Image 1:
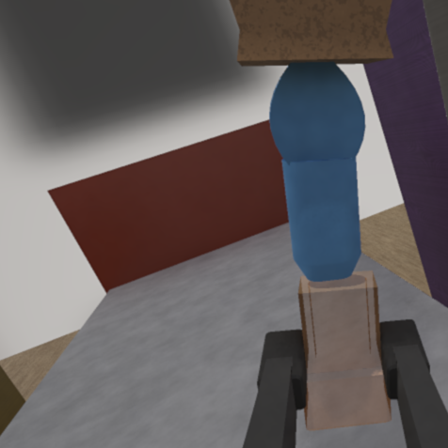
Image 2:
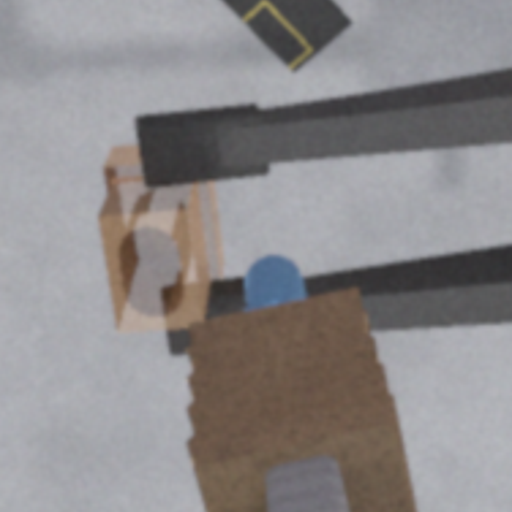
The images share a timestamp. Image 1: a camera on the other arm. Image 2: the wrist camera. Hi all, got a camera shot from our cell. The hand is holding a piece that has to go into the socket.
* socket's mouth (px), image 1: (337, 281)
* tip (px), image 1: (329, 275)
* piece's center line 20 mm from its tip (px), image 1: (320, 166)
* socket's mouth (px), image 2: (151, 272)
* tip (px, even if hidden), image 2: (276, 289)
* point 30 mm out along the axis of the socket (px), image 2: (129, 355)
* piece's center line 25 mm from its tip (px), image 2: (287, 358)
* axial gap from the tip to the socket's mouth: 7.1 mm
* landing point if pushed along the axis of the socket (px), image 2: (276, 272)
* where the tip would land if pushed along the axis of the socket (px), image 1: (332, 310)
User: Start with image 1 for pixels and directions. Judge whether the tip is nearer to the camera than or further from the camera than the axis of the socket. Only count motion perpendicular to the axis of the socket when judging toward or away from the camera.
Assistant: nearer
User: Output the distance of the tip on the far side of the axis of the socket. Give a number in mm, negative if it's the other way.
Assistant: -17.0
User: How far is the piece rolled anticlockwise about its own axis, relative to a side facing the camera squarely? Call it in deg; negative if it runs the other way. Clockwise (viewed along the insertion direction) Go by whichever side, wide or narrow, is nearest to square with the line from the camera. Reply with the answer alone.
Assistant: +6
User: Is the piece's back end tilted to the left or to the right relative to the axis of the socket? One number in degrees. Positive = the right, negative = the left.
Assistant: 0
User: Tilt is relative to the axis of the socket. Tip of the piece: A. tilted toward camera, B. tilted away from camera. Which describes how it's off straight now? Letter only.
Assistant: B
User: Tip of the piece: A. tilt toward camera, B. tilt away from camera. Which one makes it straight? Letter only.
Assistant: A
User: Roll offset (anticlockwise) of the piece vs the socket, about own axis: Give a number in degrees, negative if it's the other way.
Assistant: +7
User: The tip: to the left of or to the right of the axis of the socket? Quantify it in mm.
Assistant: 1.5 mm left
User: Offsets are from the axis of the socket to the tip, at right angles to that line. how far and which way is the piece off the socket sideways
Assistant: 1.5 mm left
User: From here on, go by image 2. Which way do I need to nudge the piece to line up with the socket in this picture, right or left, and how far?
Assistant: Left, 16.9 mm
